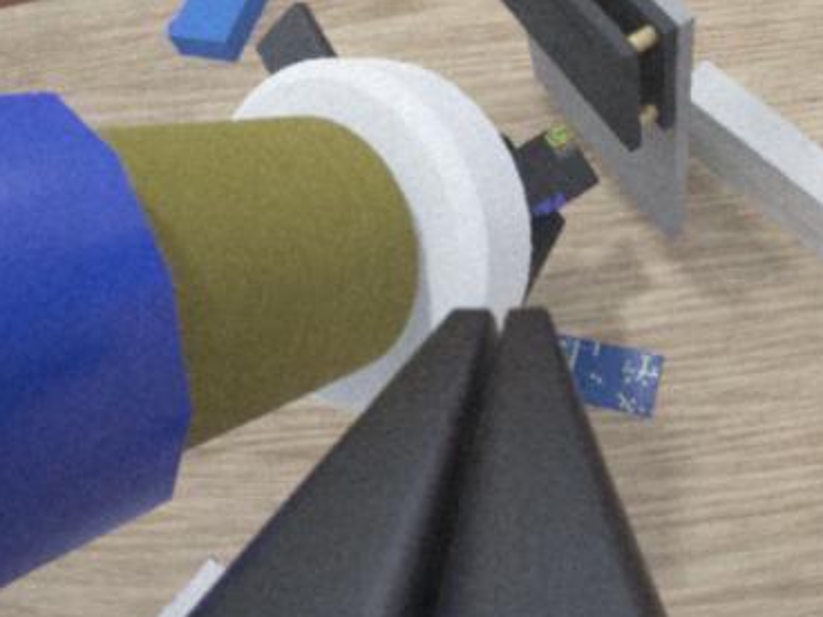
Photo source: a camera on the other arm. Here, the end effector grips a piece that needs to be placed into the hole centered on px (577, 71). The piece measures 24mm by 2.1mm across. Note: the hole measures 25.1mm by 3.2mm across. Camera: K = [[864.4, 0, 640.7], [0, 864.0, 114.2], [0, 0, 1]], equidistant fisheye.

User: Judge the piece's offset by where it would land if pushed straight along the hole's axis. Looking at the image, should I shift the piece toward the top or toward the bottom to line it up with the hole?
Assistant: Shift it toward the top of the image.
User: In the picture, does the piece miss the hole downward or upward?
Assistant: It misses downward in the picture.
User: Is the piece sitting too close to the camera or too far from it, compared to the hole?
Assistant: Too far
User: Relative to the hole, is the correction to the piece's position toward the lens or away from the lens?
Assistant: Toward the lens
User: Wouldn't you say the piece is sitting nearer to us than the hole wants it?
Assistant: No
